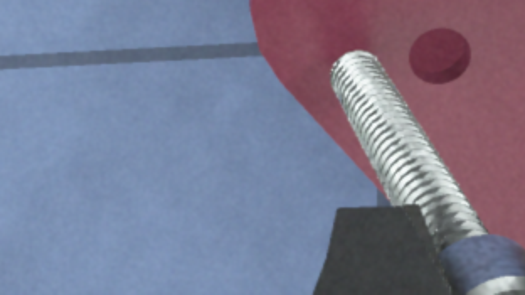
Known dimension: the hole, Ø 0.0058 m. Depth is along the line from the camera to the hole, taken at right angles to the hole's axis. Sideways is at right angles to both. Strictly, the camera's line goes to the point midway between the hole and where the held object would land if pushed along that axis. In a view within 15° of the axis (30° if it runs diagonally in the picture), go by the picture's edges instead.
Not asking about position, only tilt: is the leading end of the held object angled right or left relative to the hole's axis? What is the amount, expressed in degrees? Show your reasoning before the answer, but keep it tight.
Leading end at (355, 73)
20 mm back along its center line: (438, 219)
If it were straight, that would be at (407, 225)
The difference has a component of 31.1 px right
At about 14.28 px/mm, that's 31.1 / 14.28 = 2.2 mm
Its rear end leans asin(2.2 / 20) = 6° that way, so its leading end points left
Answer: left, 6 degrees
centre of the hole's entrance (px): (439, 56)
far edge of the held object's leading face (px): (364, 95)
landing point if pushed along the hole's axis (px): (351, 61)
